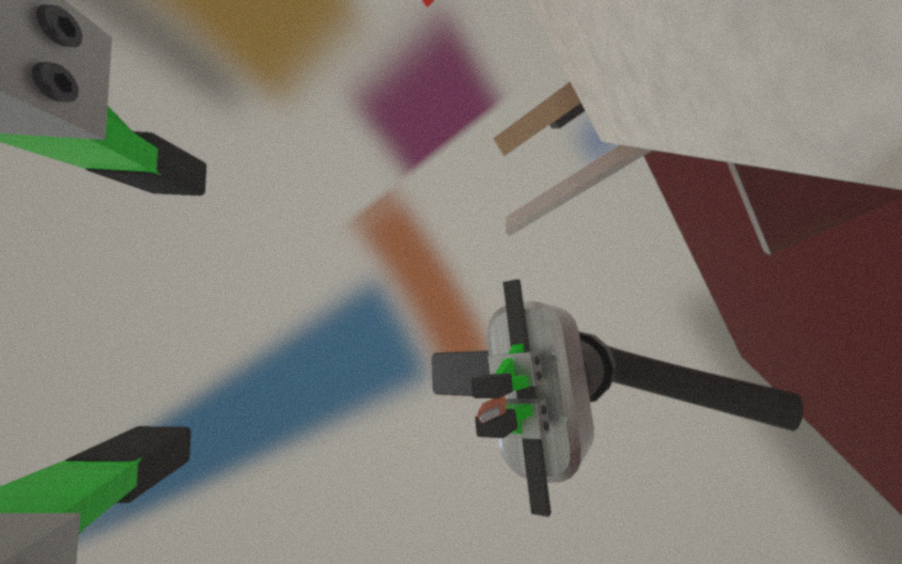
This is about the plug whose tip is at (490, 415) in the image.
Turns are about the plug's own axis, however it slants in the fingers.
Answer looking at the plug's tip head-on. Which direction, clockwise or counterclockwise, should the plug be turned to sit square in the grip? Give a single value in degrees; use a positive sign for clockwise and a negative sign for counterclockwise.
20
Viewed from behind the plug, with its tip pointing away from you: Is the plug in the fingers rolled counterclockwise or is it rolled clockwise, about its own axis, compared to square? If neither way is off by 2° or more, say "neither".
clockwise
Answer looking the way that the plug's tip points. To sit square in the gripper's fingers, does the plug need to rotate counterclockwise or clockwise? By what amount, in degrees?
20° counterclockwise
